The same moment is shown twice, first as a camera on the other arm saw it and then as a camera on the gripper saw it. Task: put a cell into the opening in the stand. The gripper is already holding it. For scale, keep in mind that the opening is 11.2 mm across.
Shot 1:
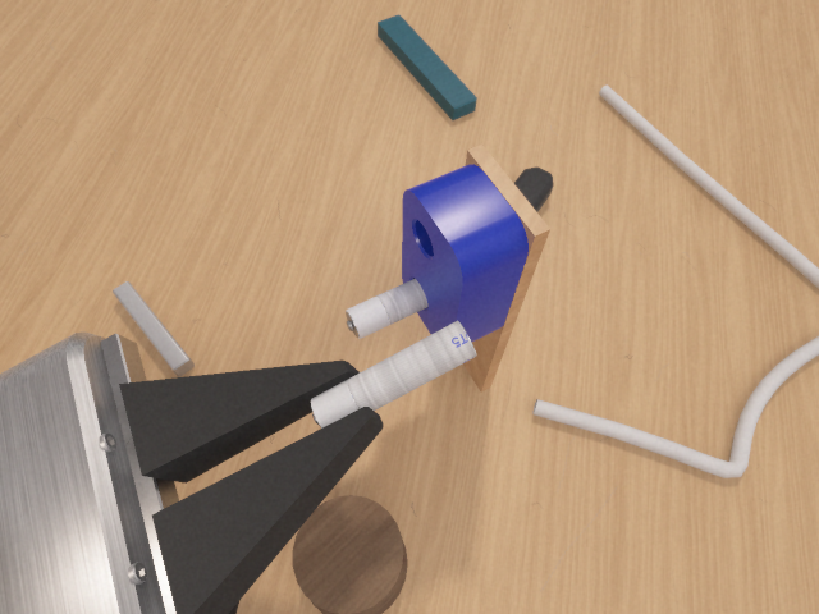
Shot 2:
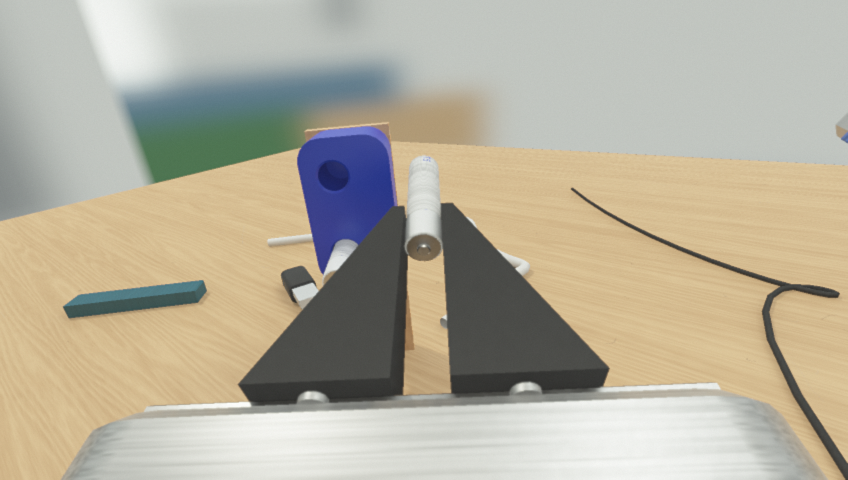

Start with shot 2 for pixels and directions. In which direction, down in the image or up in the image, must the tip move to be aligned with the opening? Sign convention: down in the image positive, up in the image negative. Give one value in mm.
+4.0

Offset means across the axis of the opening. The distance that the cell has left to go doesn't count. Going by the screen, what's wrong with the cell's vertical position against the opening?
It's high

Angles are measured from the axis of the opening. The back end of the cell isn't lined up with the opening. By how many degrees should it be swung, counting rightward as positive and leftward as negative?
+3°

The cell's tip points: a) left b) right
b

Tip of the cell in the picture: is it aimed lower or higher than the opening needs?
higher

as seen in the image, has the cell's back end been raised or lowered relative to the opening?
it's been lowered.

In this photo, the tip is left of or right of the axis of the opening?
Right

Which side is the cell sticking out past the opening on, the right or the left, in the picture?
right
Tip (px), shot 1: (468, 337)
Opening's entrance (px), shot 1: (422, 239)
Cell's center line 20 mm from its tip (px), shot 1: (400, 373)
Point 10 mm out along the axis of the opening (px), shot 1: (391, 252)
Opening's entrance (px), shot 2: (332, 176)
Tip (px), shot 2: (423, 168)
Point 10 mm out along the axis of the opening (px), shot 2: (328, 184)
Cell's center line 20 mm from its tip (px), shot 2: (423, 199)
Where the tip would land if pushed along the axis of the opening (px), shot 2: (423, 165)
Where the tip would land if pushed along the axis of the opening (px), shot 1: (485, 329)
